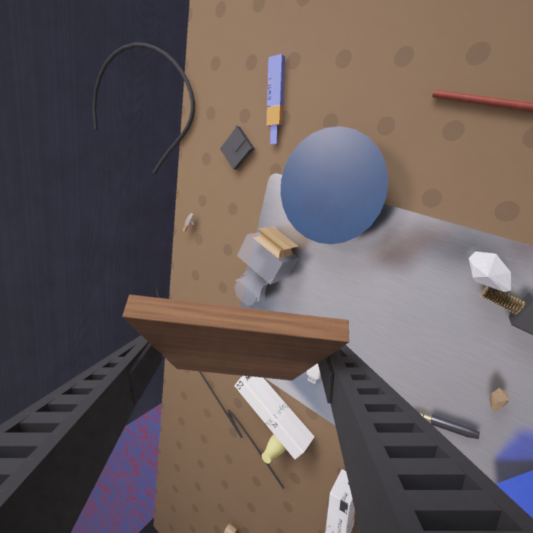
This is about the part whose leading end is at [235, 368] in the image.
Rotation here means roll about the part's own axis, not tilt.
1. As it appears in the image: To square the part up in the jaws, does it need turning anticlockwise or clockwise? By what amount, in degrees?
Anticlockwise, 5 degrees

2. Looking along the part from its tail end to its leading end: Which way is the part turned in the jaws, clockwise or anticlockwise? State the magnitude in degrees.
Clockwise, 5 degrees

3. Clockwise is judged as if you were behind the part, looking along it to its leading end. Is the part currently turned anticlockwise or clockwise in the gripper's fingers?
Clockwise

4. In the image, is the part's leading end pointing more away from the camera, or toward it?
Away

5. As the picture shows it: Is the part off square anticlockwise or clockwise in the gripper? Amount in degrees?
Clockwise, 5 degrees
